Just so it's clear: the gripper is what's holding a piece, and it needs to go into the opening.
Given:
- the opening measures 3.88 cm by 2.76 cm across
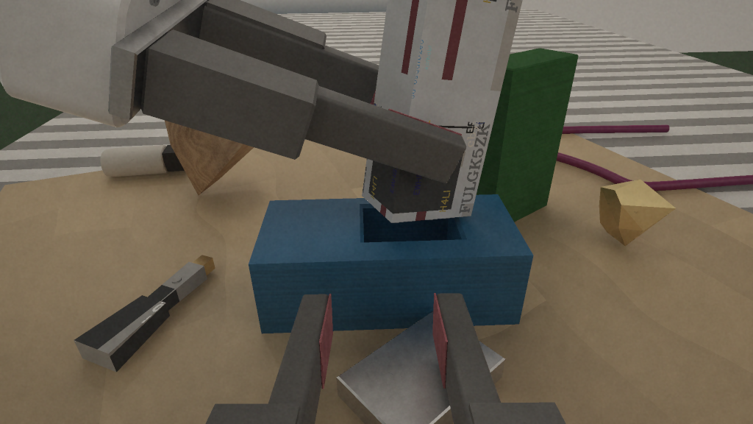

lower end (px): (415, 206)
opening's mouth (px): (409, 220)
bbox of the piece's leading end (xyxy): [361, 192, 470, 223]
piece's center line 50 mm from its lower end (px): (438, 84)
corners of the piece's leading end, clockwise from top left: (361, 196), (435, 192), (470, 216), (391, 223)
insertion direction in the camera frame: [0.01, 0.86, 0.51]
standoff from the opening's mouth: 0.0049 m
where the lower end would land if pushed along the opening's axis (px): (415, 216)
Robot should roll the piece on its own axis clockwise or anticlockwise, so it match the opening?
clockwise
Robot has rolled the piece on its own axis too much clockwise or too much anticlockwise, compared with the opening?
anticlockwise
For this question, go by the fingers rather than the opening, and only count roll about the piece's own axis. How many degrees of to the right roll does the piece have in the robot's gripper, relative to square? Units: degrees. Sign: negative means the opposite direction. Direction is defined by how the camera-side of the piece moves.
22
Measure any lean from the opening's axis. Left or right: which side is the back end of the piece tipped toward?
Right
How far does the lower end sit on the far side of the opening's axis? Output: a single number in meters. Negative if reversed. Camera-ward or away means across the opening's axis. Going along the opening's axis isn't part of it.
0.0034
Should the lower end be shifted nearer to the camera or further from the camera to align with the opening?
nearer
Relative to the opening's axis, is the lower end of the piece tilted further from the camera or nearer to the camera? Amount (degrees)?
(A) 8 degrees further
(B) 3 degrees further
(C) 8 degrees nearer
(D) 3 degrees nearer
C
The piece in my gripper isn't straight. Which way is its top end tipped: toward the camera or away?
Away from the camera.
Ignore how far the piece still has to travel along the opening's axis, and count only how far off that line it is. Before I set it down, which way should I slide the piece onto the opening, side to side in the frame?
Left
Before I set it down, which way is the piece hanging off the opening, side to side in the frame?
Right
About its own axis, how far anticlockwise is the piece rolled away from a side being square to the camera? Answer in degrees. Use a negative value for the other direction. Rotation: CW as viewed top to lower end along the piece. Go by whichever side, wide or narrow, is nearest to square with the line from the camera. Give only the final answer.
35
